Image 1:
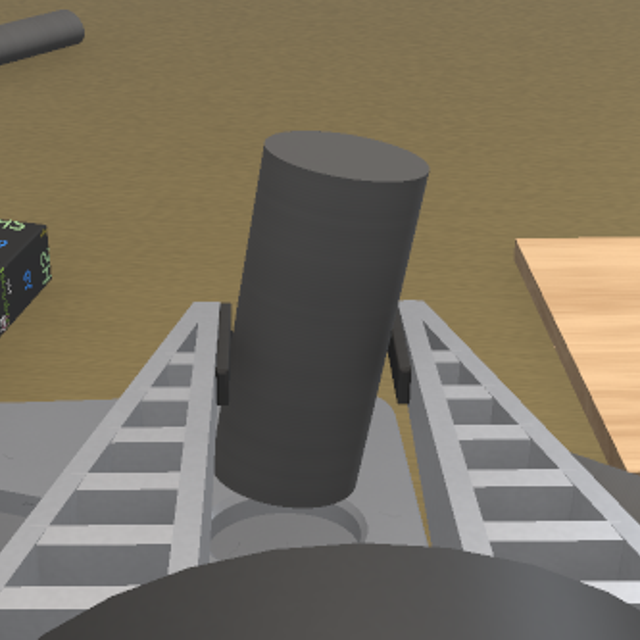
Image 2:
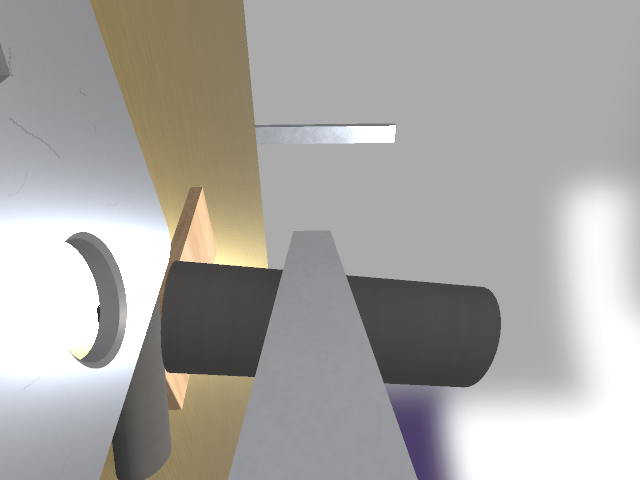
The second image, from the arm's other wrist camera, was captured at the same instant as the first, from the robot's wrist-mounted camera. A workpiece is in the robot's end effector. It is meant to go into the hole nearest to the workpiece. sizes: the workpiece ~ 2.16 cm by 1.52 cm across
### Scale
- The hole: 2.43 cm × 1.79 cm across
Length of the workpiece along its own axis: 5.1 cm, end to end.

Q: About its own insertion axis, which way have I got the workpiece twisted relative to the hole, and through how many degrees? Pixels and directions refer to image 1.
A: Clockwise, through 2 degrees.
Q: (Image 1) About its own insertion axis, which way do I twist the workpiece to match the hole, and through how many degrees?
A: Counterclockwise, through 2 degrees.
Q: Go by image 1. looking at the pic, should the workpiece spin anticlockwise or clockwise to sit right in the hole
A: anticlockwise
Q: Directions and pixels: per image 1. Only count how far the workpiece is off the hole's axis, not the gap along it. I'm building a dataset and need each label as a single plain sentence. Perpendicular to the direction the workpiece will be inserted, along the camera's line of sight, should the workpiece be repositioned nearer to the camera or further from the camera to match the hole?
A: It should be repositioned further from the camera.
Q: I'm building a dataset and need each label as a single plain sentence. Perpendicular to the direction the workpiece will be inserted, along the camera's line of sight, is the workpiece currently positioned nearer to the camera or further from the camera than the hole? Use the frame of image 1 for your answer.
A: It is positioned nearer to the camera.
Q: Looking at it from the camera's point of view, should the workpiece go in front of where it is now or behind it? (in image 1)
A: behind
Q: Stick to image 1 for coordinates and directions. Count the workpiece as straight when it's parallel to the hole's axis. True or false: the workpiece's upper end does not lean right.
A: false
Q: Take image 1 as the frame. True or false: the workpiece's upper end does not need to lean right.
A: true
